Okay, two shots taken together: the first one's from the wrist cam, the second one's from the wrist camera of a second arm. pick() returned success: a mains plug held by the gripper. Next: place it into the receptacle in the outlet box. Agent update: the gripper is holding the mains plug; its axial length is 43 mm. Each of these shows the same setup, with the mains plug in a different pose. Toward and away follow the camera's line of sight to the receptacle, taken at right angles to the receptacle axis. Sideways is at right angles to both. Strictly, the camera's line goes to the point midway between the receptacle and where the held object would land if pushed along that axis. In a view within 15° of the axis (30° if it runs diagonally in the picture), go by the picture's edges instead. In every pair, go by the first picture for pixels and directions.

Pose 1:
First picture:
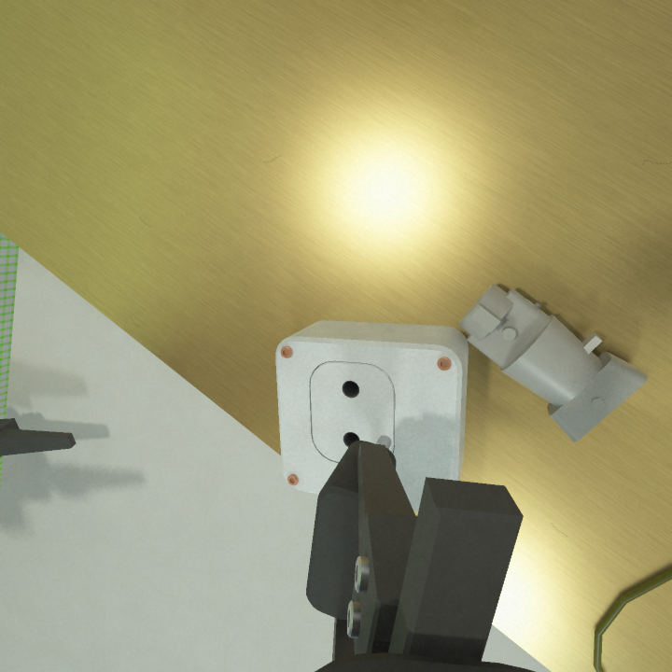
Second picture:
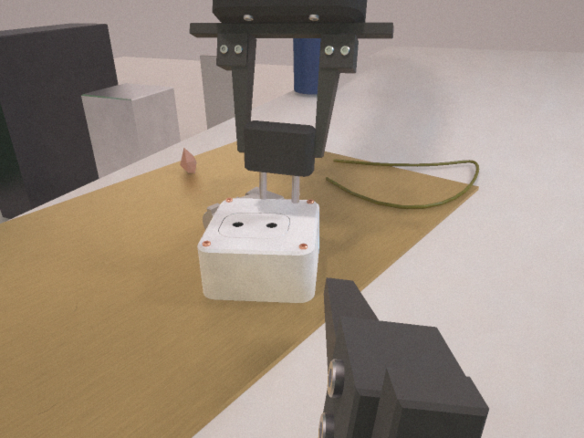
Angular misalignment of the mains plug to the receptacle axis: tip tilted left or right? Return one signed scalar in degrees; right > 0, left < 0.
0

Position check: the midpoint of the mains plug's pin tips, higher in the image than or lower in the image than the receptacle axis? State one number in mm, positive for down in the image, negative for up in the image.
12
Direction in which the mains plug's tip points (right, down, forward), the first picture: [0.33, -0.26, 0.91]

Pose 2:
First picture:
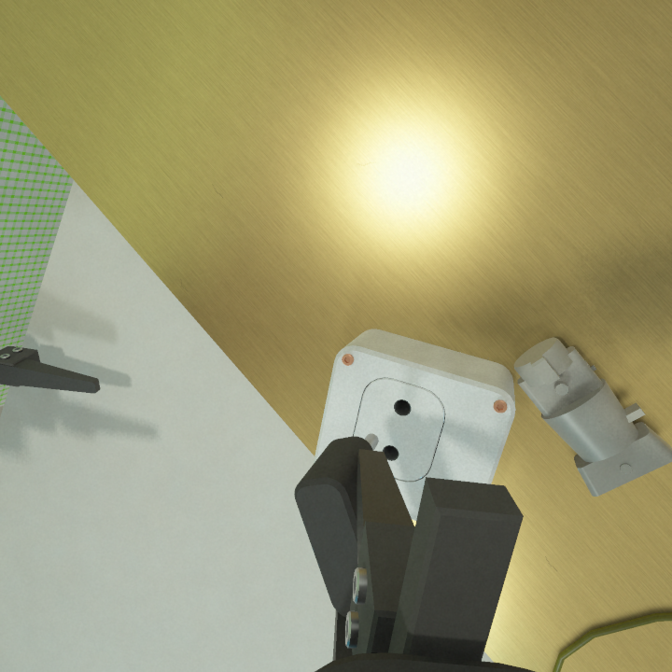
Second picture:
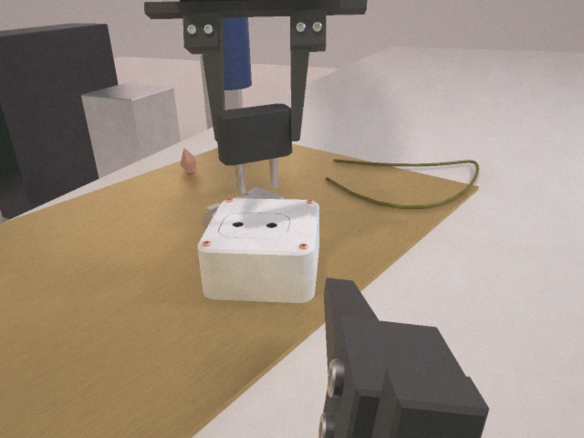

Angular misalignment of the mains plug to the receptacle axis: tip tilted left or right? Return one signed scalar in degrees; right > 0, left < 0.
0

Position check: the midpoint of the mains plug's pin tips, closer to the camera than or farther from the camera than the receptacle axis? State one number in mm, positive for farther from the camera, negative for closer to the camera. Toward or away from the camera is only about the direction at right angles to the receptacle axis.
3
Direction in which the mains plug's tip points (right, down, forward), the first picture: [0.33, -0.23, 0.92]

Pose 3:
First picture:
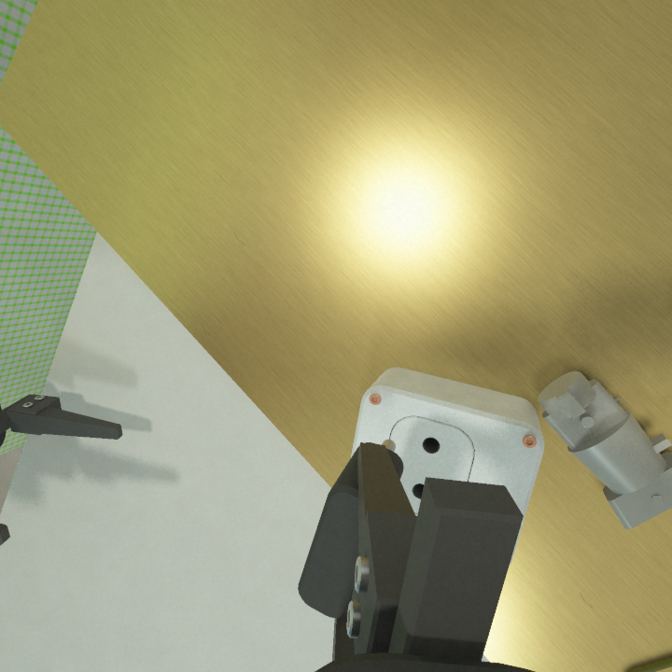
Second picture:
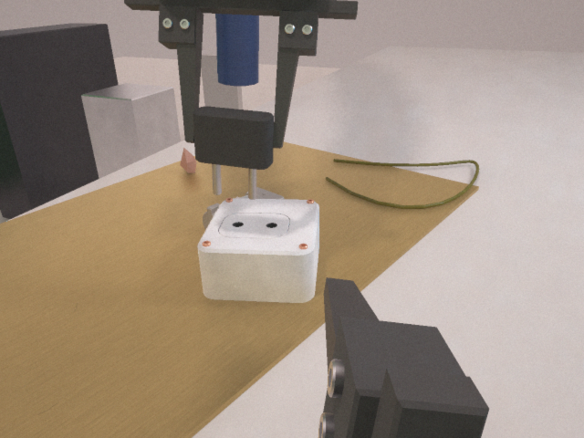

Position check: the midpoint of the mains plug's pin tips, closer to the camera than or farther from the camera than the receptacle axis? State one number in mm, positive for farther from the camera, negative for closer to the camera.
-5
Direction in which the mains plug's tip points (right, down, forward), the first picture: [0.33, -0.23, 0.92]

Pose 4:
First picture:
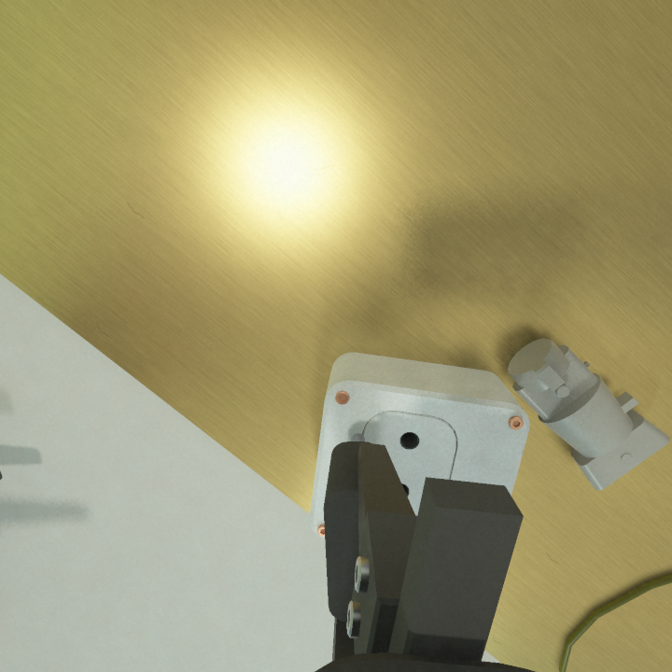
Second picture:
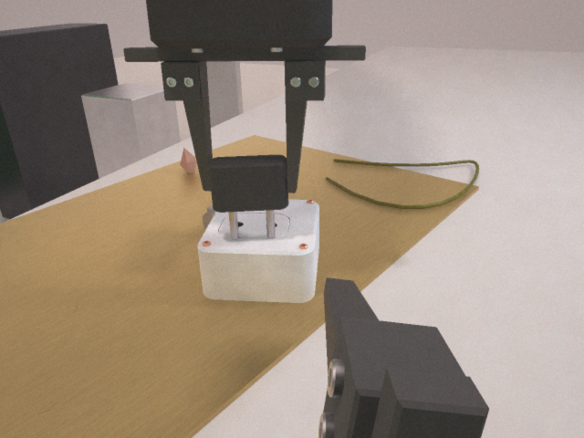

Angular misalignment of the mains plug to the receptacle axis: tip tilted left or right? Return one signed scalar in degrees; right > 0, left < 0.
0

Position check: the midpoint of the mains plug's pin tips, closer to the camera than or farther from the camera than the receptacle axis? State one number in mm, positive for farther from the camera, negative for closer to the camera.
-1
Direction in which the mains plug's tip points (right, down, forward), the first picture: [0.07, -0.27, 0.96]

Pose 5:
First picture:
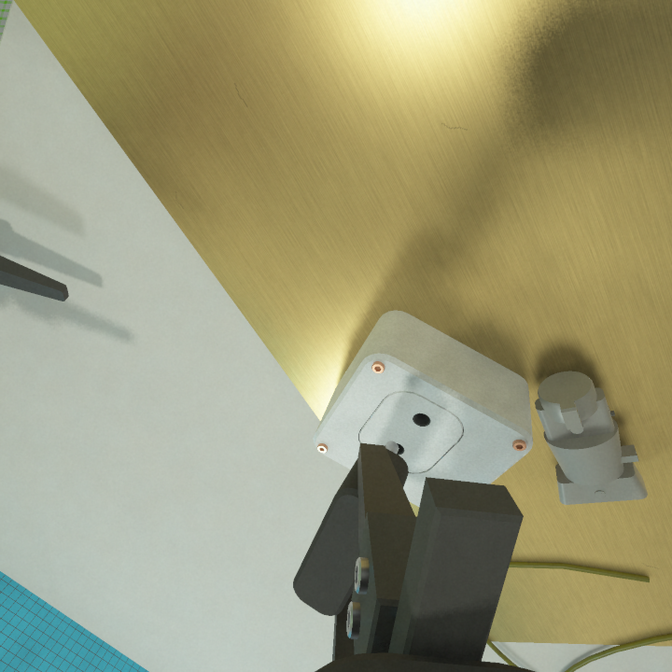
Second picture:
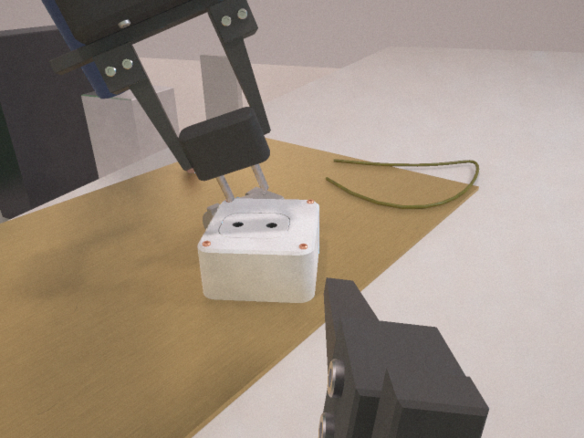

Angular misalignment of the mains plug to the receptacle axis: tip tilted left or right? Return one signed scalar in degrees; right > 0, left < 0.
6

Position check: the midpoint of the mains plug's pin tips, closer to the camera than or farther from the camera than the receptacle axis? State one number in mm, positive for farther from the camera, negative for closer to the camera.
-3
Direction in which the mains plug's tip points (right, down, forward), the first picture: [0.33, -0.23, 0.92]
